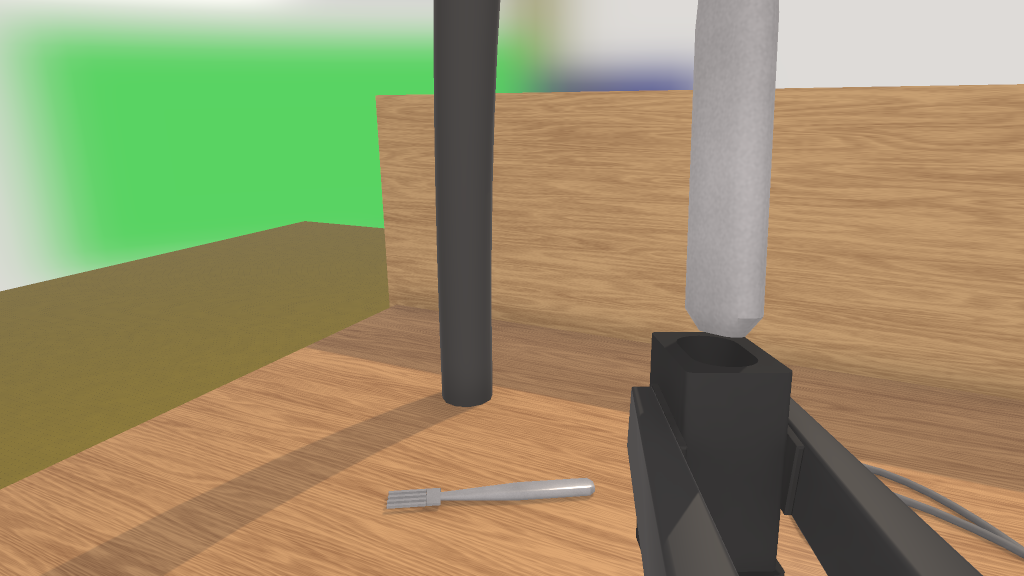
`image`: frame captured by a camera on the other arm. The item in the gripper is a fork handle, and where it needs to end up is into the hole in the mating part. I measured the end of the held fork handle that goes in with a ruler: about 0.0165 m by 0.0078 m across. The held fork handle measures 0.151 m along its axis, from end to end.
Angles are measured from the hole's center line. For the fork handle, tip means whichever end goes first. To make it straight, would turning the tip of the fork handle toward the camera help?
No
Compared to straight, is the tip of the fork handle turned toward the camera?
Yes
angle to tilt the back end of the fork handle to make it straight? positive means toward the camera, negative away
+3.9°
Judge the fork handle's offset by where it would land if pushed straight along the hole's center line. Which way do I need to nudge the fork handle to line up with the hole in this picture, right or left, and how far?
Left, 1.0 mm
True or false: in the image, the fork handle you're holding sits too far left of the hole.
False
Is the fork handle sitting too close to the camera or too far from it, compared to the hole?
Too far
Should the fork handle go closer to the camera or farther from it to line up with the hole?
Closer
